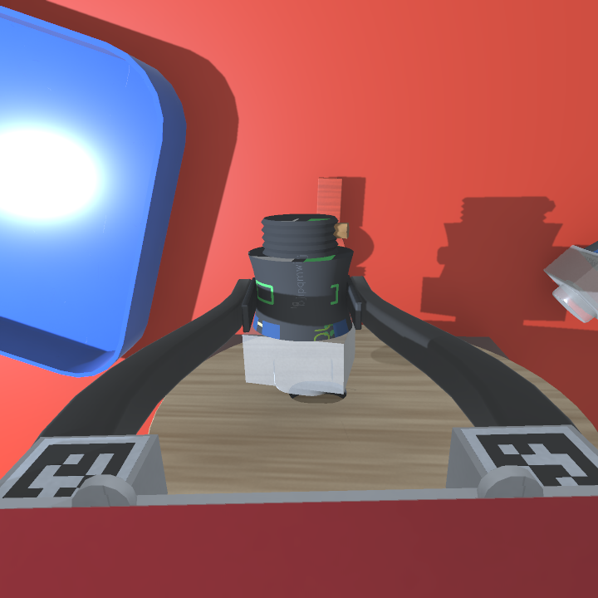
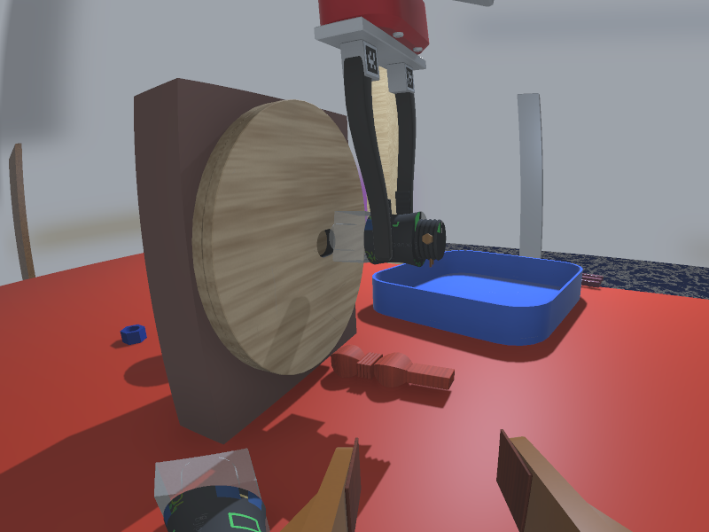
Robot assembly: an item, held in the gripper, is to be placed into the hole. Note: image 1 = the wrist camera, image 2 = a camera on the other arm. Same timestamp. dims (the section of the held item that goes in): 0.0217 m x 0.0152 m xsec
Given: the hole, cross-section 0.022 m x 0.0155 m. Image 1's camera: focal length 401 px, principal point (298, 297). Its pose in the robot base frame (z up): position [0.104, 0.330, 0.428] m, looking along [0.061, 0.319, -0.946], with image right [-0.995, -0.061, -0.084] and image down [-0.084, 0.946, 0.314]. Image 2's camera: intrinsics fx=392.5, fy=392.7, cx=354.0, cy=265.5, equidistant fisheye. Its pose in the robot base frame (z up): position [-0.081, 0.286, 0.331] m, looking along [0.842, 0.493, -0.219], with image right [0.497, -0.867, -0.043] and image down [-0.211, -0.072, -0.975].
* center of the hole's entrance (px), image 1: (317, 391)
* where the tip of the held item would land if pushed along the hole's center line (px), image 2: (330, 236)
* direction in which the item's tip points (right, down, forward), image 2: [-0.91, -0.05, 0.42]
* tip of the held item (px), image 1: (303, 384)
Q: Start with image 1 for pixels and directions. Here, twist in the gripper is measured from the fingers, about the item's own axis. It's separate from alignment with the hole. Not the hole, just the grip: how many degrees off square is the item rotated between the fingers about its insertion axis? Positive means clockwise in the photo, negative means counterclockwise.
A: 15°
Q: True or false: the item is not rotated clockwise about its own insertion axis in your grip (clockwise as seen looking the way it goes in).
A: False
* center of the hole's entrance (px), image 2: (326, 243)
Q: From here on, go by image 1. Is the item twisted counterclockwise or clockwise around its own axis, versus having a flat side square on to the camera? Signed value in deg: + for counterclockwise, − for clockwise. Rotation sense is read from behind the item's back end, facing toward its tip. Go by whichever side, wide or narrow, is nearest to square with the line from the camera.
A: -15
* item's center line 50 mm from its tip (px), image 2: (421, 239)
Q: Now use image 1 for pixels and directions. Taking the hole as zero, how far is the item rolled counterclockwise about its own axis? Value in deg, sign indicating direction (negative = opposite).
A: -10
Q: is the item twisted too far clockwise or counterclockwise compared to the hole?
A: clockwise
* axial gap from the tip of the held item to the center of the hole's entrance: 4.8 mm
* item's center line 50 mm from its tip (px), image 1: (300, 250)
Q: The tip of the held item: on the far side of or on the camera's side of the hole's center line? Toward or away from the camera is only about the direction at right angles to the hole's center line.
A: camera's side
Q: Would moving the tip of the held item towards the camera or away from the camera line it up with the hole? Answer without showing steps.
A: away
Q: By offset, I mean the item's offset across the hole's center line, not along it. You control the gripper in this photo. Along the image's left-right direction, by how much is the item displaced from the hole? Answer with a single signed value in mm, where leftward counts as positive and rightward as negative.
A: +5.2 mm
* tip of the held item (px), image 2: (337, 236)
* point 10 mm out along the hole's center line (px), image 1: (317, 368)
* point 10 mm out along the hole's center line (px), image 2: (342, 243)
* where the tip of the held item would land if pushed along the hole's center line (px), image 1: (303, 395)
